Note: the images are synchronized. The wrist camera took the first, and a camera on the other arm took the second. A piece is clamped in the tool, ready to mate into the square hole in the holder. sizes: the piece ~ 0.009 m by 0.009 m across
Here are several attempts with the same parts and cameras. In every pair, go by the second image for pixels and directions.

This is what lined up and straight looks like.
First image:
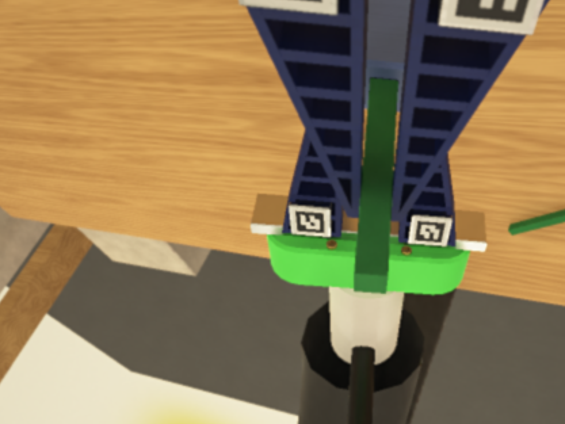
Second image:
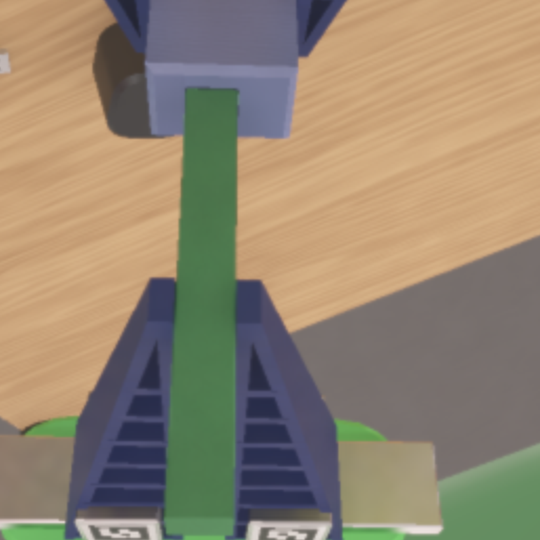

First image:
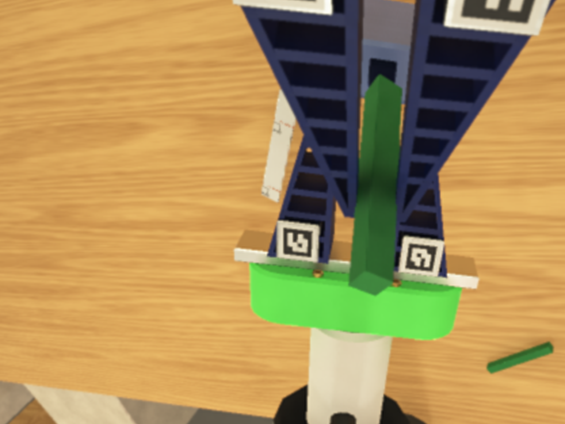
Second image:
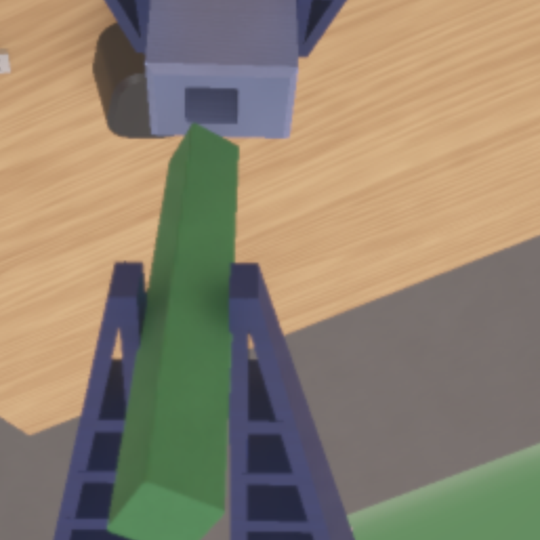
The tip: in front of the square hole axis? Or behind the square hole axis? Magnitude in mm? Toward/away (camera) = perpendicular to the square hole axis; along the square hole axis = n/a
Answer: in front, 1 mm
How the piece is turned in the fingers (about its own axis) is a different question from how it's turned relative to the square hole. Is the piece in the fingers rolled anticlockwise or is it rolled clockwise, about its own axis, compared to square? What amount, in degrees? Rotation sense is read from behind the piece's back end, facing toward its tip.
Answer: clockwise, 30°
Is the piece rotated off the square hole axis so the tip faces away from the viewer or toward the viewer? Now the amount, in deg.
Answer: away, 22°
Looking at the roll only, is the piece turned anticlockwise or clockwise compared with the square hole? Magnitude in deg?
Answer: clockwise, 28°
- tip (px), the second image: (203, 154)
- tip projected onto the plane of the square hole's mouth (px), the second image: (205, 101)
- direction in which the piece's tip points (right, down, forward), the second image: [0.01, -0.61, 0.79]

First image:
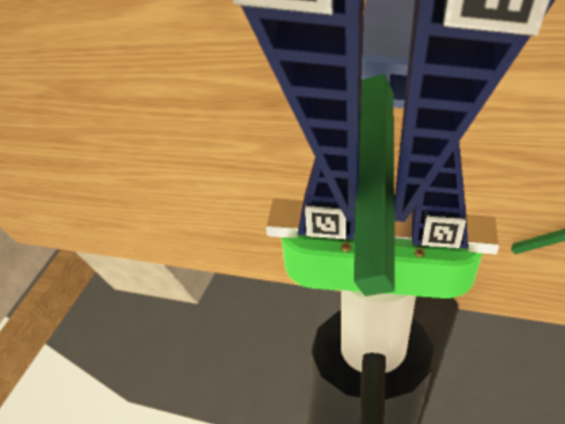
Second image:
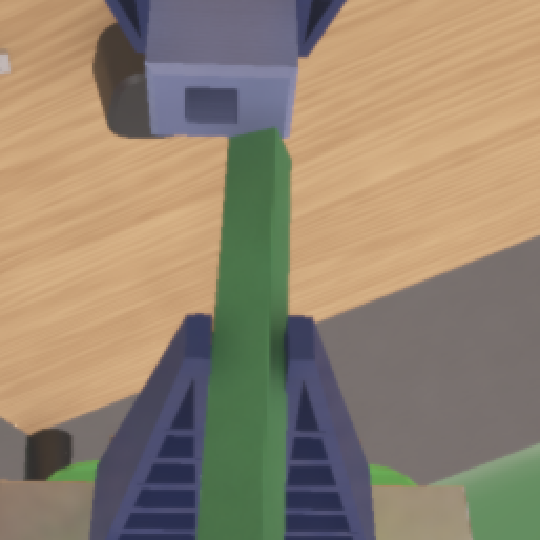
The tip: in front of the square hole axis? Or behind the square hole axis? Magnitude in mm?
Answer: behind, 4 mm
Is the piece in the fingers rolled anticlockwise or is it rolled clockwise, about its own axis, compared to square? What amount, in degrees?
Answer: anticlockwise, 22°
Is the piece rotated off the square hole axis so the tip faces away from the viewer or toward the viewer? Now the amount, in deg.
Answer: away, 5°
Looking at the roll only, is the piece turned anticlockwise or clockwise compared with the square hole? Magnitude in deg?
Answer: anticlockwise, 22°
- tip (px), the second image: (260, 149)
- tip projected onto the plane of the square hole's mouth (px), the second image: (260, 121)
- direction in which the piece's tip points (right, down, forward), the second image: [0.05, -0.81, 0.58]

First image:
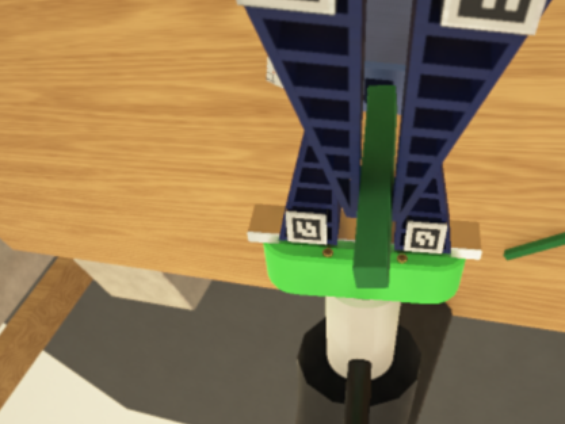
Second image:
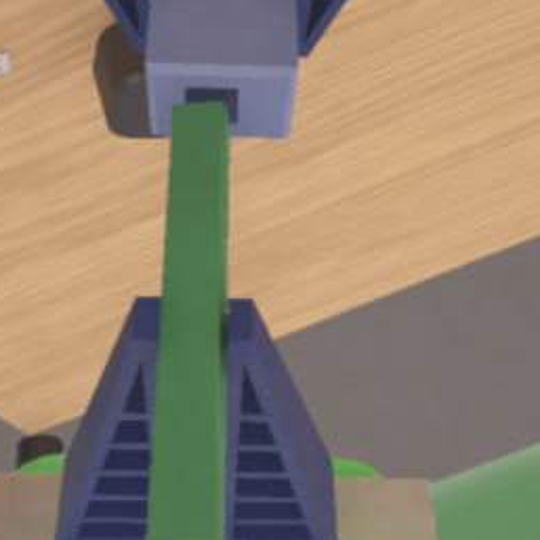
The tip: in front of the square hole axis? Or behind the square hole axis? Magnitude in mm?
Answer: 0 mm
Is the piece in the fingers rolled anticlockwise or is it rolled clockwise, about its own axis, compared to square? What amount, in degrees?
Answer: anticlockwise, 8°
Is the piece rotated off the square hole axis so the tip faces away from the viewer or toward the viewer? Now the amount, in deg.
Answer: 0°
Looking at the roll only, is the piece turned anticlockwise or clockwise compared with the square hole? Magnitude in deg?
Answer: anticlockwise, 8°
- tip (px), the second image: (201, 120)
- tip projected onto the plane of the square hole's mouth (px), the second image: (202, 107)
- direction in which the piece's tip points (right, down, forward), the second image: [0.00, -0.86, 0.51]

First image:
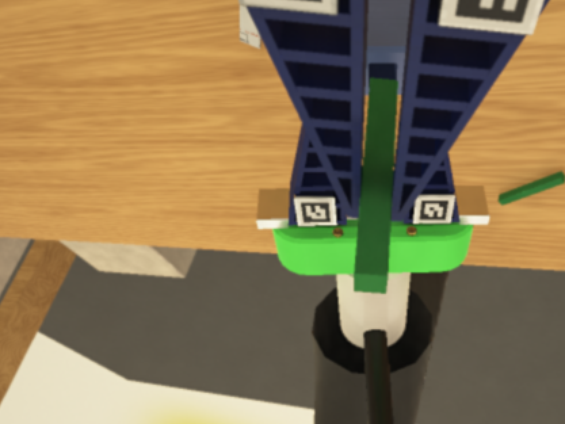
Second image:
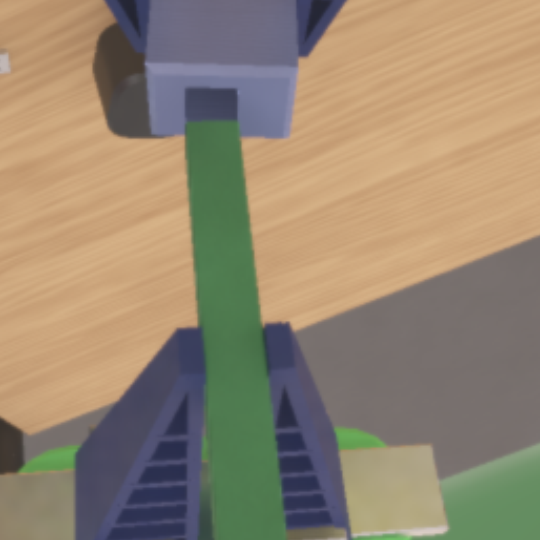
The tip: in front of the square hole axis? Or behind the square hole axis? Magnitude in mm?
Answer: 0 mm
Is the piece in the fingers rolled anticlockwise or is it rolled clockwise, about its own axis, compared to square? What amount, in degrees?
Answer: 0°
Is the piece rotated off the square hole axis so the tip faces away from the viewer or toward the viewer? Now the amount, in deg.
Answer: toward, 2°
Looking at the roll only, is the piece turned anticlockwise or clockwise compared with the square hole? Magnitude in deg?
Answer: clockwise, 2°
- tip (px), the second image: (211, 137)
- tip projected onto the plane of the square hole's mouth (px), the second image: (212, 106)
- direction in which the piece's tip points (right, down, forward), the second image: [-0.10, -0.87, 0.48]

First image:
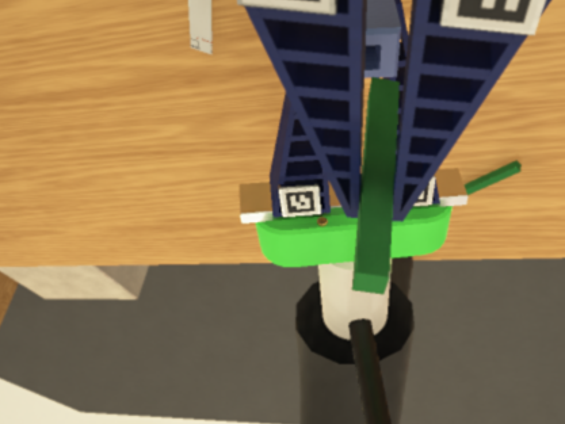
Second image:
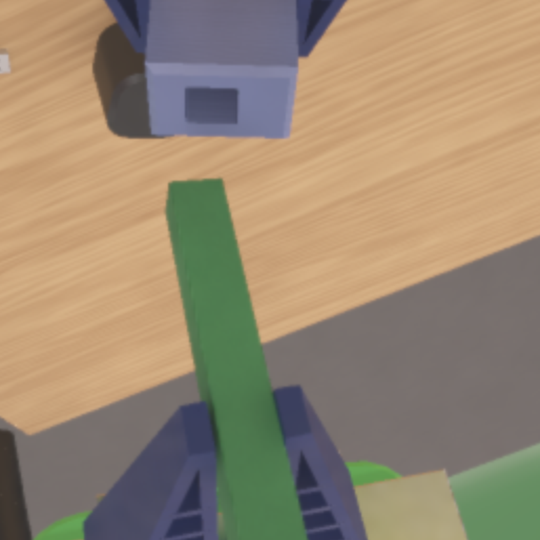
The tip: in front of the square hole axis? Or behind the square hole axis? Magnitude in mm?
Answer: behind, 2 mm
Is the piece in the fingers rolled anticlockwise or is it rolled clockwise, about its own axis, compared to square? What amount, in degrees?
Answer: clockwise, 7°
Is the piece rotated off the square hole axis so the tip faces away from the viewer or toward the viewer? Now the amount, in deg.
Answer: 0°
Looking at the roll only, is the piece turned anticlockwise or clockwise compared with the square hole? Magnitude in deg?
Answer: clockwise, 7°
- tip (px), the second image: (193, 195)
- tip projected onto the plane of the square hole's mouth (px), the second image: (196, 113)
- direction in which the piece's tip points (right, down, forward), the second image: [-0.20, -0.85, 0.49]
